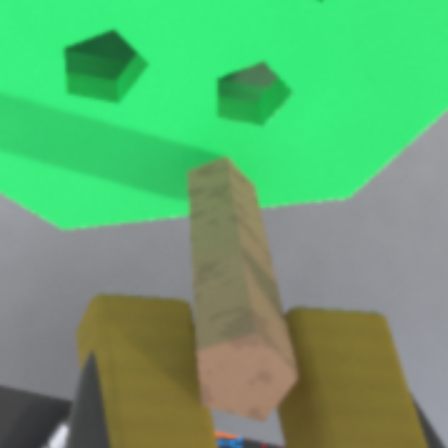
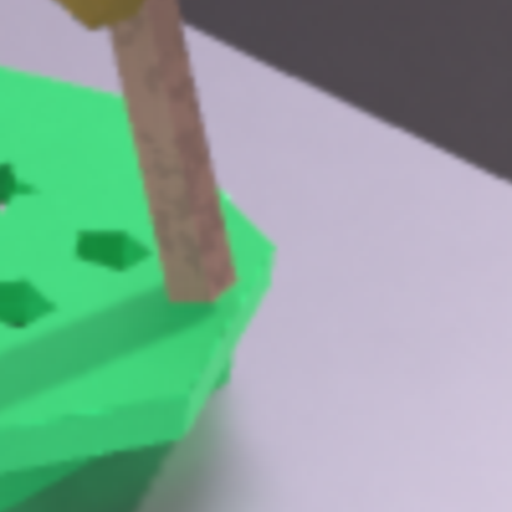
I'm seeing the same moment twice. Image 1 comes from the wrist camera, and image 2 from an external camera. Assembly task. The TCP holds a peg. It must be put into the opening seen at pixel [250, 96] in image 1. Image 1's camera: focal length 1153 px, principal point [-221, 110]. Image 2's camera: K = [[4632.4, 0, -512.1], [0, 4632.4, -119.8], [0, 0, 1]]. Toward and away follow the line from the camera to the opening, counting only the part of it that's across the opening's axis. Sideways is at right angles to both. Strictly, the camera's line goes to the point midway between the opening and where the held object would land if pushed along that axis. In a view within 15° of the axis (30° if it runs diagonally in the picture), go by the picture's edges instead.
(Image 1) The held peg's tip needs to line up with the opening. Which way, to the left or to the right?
Right
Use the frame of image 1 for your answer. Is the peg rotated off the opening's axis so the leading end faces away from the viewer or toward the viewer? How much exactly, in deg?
17° away
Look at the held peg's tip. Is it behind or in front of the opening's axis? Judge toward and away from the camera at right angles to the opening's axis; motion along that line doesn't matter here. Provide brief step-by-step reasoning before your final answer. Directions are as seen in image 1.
Image 1: leading end at [218, 188], opening at [250, 96]
Image 2: leading end at [199, 286], opening at [110, 248]
Let g be the gap along the axis, d the offset away from image 1's camera, and s the offset to the right in image 1
s ≈ -7.3 mm
In image 1 it looks 11.4 mm out along the axis: 0.52 g + 0.85 d + 0.04 s = 11.4
In image 2 it looks -3.3 mm out along the axis: 0.85 g - 0.06 d + 0.52 s = -3.3
Solving: g = 1.5 mm, d = 12.8 mm
Answer: Behind
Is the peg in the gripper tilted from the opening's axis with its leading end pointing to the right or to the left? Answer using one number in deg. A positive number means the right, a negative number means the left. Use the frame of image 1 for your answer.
1
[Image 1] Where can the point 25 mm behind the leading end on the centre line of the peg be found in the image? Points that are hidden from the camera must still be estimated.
[226, 251]
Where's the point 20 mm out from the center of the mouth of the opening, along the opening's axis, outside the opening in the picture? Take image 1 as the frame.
[276, 177]
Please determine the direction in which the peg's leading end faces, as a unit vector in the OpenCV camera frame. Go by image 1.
[0.31, -0.25, 0.92]
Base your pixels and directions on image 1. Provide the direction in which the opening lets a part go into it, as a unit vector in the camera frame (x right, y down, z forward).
[0.18, -0.51, 0.84]
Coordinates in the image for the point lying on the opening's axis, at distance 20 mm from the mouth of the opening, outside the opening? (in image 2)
[126, 116]
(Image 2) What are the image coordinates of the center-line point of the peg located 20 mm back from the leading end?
[170, 152]
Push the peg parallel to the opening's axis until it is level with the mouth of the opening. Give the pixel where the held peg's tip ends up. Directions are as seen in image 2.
[198, 295]
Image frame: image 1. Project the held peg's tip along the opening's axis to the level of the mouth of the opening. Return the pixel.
[216, 182]
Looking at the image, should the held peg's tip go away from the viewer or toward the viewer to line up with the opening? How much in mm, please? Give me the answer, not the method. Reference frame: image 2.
8.6 mm away
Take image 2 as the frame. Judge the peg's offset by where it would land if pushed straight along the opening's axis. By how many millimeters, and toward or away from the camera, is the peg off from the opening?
8.6 mm toward the camera.
